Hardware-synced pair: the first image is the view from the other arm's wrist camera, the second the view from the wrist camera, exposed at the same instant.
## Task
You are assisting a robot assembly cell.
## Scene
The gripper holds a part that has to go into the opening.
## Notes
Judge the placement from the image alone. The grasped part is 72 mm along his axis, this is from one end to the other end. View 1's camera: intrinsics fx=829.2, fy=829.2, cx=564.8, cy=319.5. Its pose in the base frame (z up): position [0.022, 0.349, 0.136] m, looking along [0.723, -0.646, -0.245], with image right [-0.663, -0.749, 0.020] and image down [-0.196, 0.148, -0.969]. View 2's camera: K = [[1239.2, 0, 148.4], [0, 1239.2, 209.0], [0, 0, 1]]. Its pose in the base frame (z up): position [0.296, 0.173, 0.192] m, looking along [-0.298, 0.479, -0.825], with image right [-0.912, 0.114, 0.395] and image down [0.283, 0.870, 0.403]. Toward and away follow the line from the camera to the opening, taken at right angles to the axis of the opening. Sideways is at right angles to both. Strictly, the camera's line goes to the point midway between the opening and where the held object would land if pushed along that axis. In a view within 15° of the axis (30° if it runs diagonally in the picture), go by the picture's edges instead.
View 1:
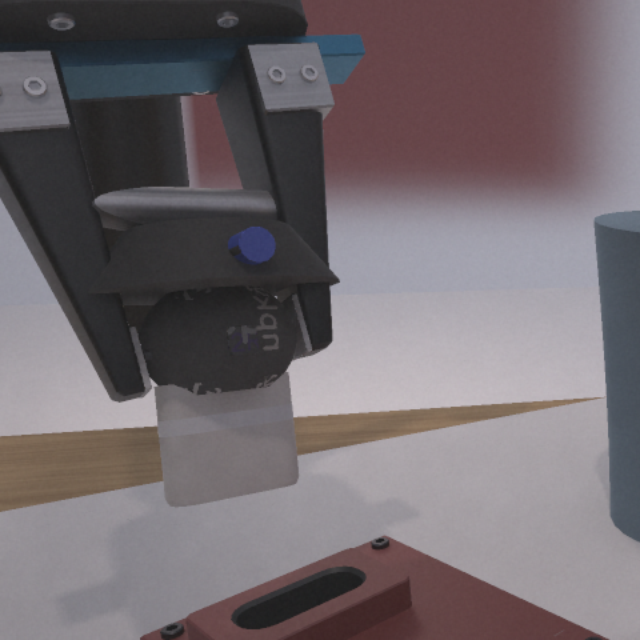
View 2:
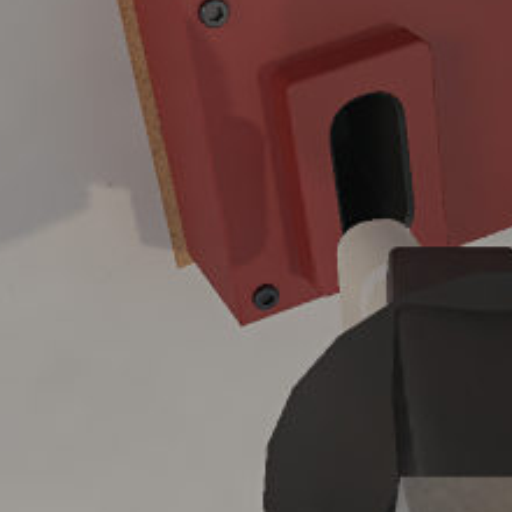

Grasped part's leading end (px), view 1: [235, 493]
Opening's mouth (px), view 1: [301, 595]
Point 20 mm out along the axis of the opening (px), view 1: [292, 516]
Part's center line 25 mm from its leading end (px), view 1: [224, 388]
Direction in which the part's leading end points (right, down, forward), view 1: [0.11, 0.99, -0.03]
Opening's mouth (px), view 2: [373, 174]
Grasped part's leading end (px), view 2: [376, 299]
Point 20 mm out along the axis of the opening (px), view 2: [429, 225]
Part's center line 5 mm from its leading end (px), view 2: [385, 314]
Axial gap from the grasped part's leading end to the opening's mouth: 24.7 mm
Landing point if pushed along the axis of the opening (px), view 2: [312, 231]
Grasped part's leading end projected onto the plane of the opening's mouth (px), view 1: [247, 590]
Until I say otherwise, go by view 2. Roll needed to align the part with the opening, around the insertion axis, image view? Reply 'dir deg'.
ccw 5
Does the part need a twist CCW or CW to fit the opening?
It needs a 5° twist CCW.
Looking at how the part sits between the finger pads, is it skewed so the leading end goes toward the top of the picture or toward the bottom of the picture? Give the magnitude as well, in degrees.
8 degrees down
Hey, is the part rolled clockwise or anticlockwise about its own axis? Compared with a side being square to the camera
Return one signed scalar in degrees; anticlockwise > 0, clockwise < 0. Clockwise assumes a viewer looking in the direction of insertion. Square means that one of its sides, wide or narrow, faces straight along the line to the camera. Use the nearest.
-23
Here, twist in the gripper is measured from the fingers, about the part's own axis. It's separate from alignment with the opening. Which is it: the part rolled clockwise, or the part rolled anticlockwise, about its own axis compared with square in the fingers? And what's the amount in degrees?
7 degrees anticlockwise
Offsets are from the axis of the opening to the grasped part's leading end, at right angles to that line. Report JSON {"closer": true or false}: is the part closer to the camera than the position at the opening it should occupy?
{"closer": true}
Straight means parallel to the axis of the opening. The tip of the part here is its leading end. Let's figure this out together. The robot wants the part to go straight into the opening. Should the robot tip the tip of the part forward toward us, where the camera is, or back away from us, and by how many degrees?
Forward toward us, 11 degrees.
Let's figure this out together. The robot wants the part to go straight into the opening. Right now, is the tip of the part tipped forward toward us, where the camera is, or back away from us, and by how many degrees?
Back away from us, 11 degrees.
